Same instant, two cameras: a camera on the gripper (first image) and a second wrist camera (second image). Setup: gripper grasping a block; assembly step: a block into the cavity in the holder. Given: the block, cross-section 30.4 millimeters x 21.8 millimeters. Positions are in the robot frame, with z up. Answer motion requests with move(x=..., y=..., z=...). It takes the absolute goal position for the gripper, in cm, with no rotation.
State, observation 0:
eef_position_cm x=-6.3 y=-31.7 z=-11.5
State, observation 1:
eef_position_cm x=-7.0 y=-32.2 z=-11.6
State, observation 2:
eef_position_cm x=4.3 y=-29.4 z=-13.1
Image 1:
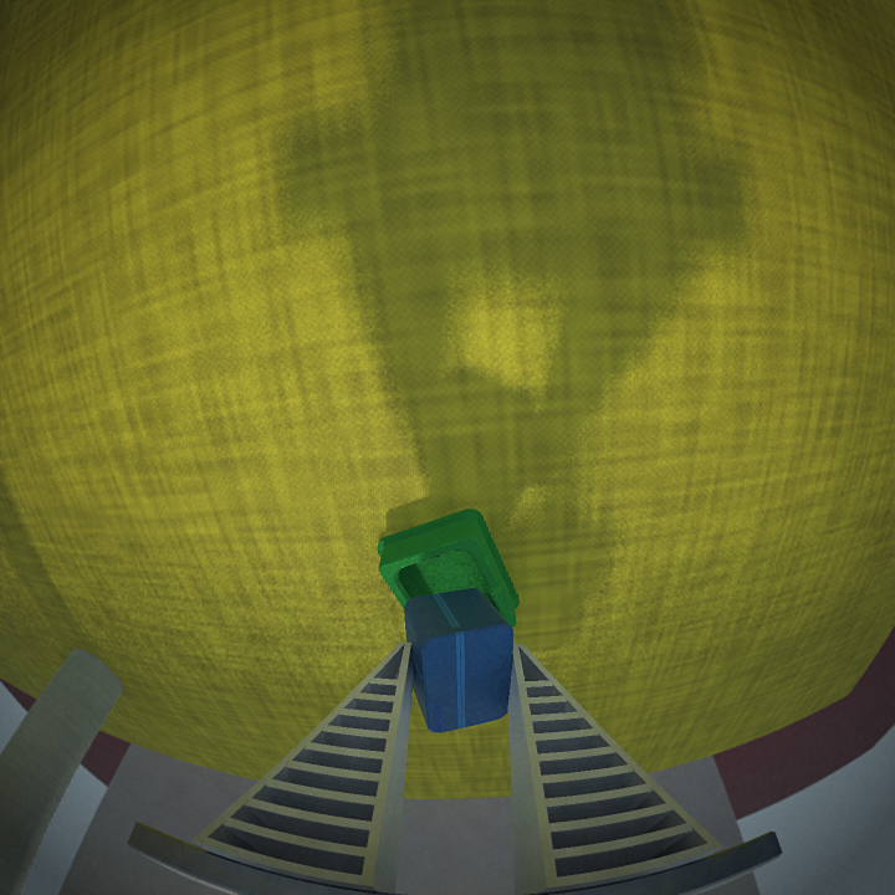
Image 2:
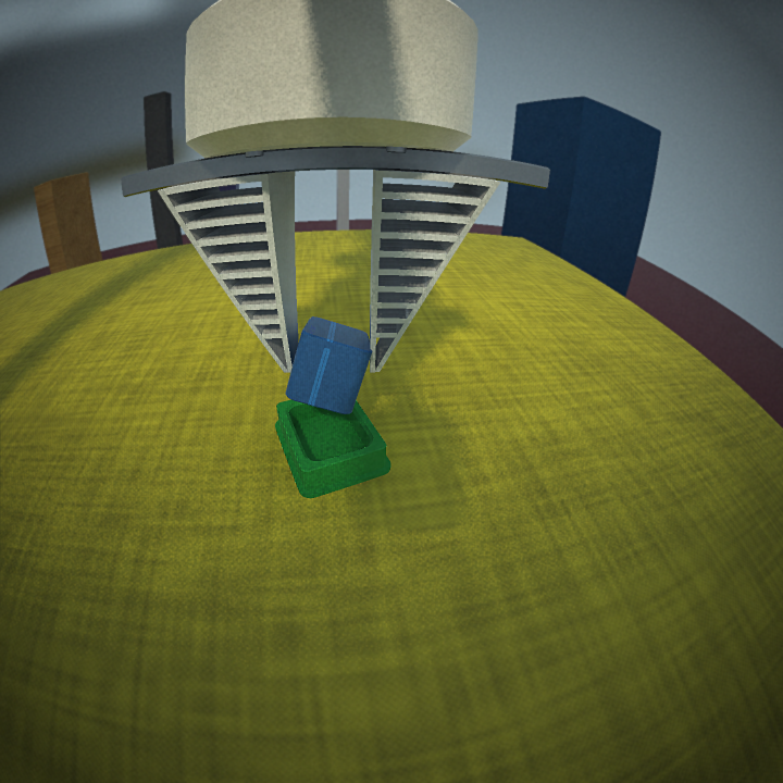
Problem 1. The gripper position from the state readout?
x=4.3 y=-29.4 z=-13.1

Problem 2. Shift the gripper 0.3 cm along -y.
move(x=4.3, y=-29.7, z=-13.1)

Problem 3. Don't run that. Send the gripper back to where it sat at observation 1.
move(x=-7.0, y=-32.2, z=-11.6)

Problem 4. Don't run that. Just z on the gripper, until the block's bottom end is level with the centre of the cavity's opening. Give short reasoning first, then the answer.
Now at x=4.3 y=-29.4 z=-13.1
Move by x=0.0 y=0.0 z=-1.6
x: 4.3 + 0.0 = 4.3
y: -29.4 + 0.0 = -29.4
z: -13.1 - 1.6 = -14.7
=> move(x=4.3, y=-29.4, z=-14.7)
